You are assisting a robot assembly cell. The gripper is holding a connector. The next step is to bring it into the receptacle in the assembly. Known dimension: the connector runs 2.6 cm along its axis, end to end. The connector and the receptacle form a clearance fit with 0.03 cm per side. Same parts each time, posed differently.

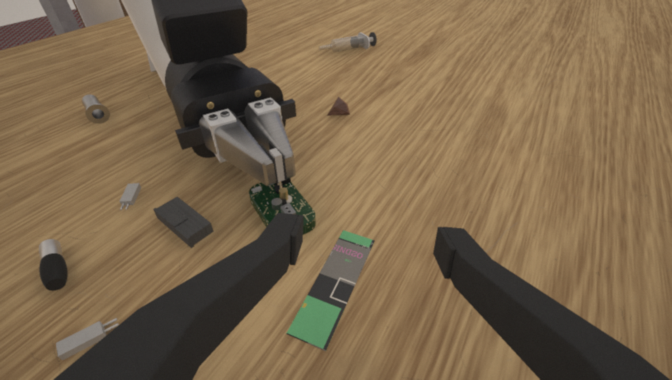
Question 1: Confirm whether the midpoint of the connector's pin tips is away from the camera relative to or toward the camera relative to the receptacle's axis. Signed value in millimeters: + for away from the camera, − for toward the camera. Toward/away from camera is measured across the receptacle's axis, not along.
9.9
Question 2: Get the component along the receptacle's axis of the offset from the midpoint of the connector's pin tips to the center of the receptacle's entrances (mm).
11.8 mm

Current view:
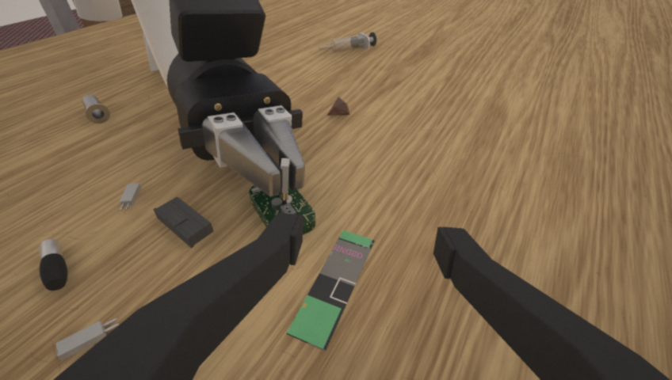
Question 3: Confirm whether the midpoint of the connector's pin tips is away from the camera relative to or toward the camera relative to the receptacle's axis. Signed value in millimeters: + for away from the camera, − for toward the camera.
-0.9
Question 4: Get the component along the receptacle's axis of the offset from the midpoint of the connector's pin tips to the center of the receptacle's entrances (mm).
11.3 mm

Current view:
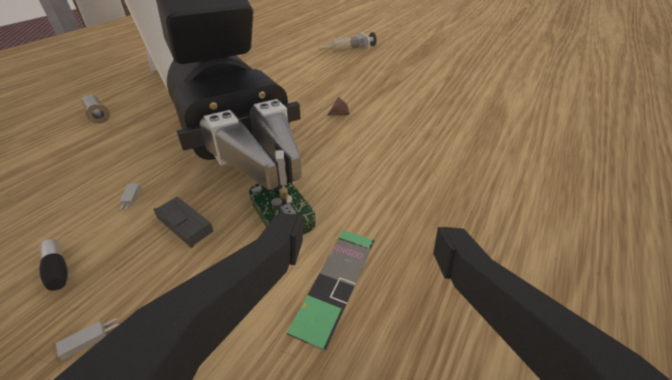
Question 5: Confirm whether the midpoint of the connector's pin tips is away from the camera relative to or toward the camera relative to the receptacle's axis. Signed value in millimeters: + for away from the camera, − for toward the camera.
3.0
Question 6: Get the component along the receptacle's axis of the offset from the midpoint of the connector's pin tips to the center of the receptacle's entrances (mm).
14.9 mm

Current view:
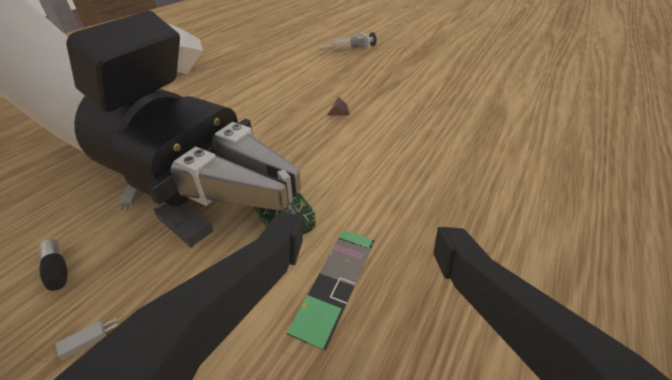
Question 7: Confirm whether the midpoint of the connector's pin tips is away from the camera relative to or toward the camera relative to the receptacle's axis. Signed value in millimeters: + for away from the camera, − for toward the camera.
0.1
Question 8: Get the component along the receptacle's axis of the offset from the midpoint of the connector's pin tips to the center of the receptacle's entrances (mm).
2.9 mm

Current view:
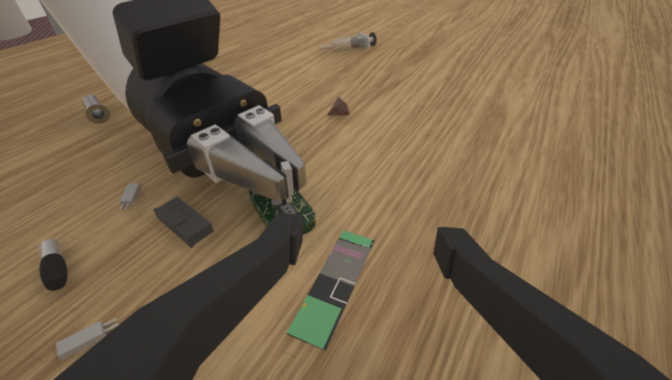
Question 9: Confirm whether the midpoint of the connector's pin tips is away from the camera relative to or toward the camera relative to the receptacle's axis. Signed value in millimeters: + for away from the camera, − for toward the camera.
-0.9
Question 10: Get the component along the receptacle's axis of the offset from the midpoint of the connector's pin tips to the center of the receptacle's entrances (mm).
8.9 mm
